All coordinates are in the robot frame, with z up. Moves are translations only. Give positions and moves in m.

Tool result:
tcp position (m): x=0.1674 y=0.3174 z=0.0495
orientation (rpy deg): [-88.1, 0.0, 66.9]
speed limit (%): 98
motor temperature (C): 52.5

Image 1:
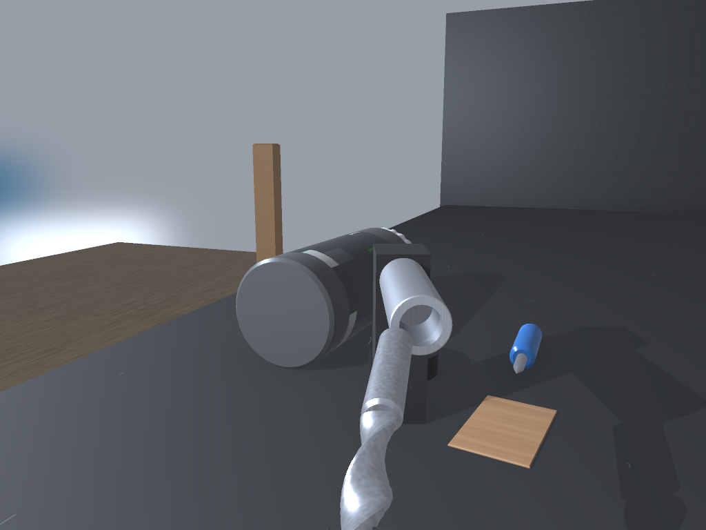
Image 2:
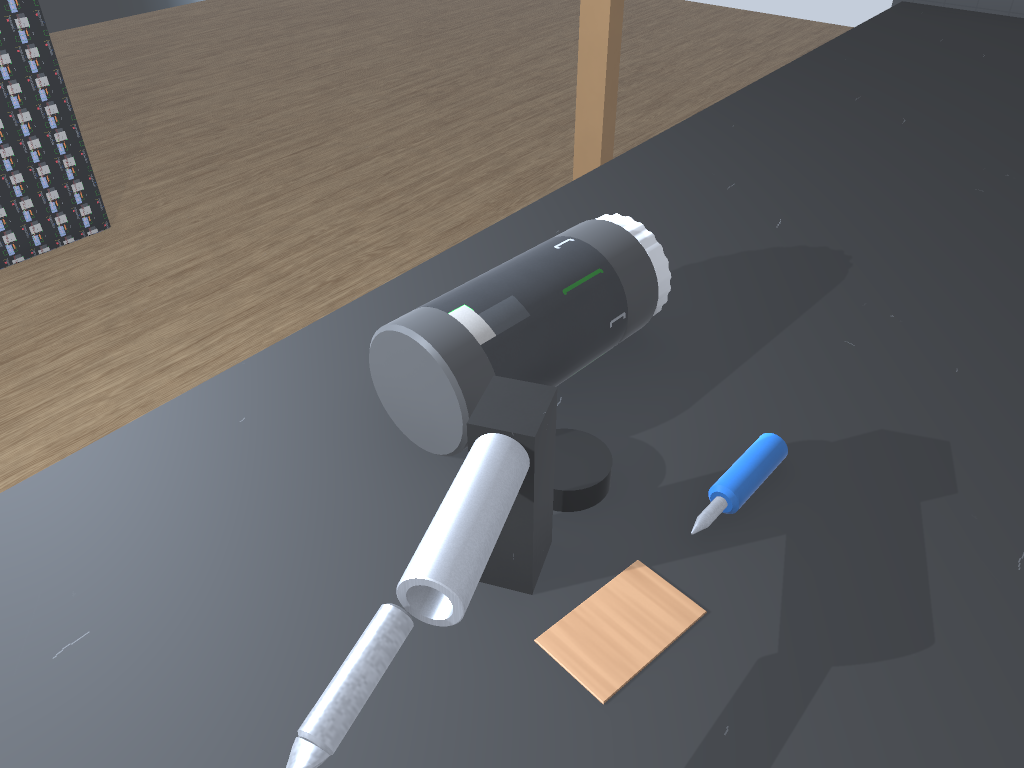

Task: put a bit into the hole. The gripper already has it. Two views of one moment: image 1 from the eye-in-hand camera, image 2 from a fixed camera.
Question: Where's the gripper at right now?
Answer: x=0.1674 y=0.3174 z=0.0495
